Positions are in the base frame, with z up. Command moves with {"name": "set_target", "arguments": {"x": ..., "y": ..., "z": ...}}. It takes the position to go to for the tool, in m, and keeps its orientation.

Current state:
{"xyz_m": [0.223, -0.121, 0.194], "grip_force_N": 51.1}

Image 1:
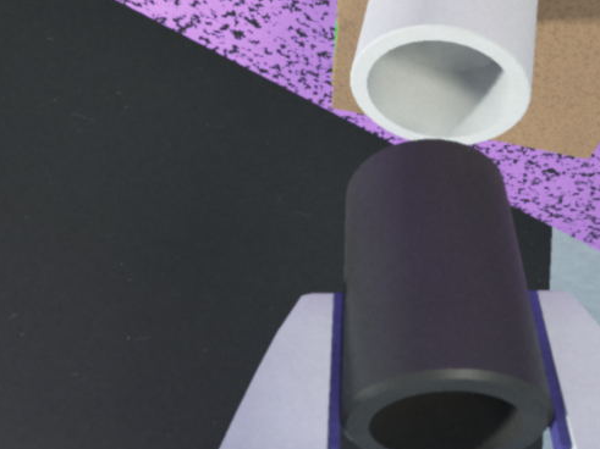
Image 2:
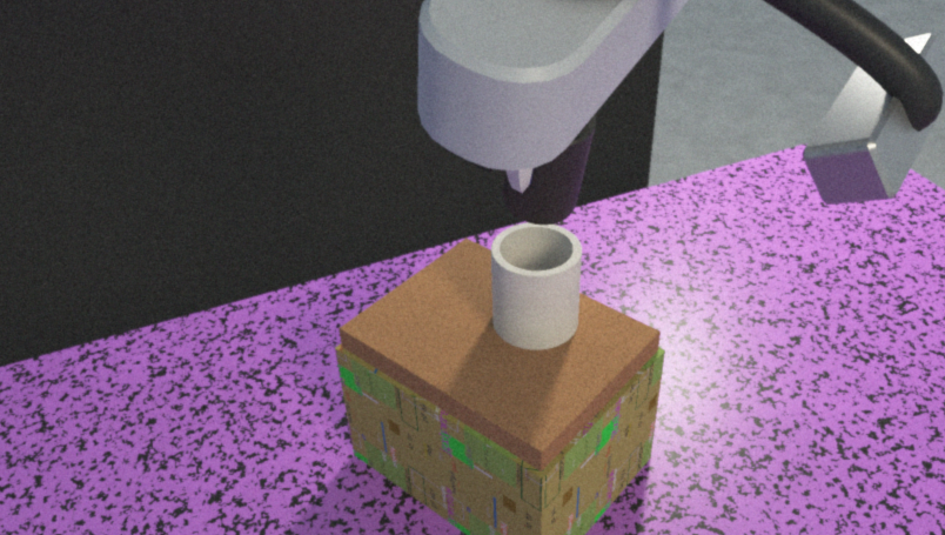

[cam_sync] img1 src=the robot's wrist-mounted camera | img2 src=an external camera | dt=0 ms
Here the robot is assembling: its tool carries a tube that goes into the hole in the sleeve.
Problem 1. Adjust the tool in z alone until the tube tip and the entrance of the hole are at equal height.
{"name": "set_target", "arguments": {"x": 0.223, "y": -0.121, "z": 0.164}}
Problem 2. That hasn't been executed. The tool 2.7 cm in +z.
{"name": "set_target", "arguments": {"x": 0.223, "y": -0.121, "z": 0.221}}
